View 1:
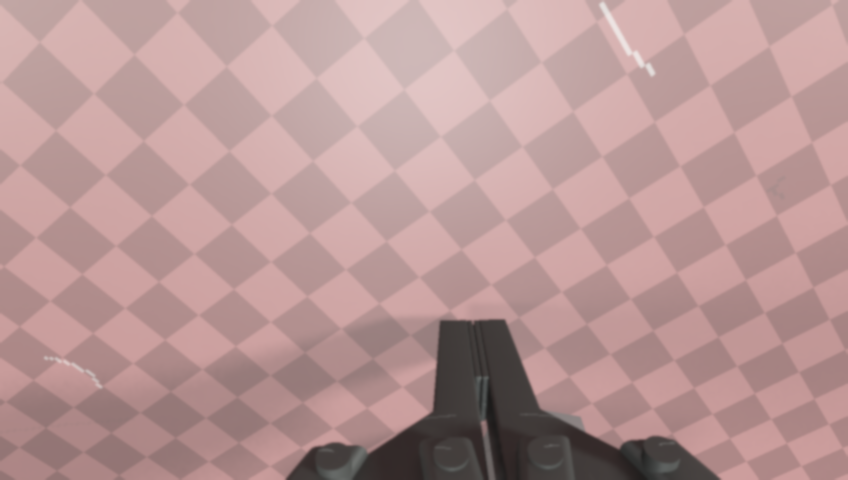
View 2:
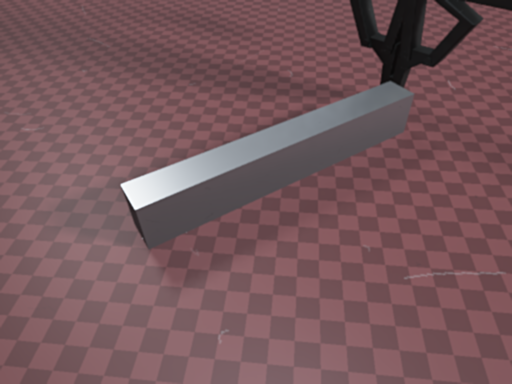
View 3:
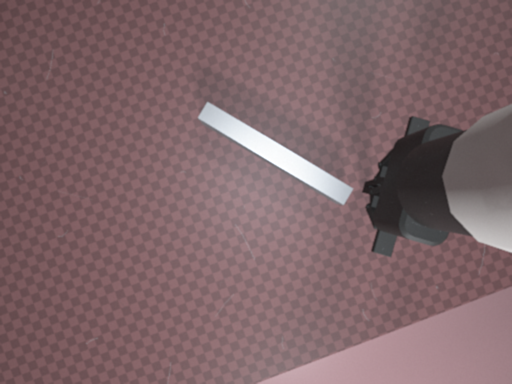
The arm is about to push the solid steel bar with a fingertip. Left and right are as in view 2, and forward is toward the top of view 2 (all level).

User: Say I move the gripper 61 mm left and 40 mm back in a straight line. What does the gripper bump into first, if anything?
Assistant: The solid steel bar
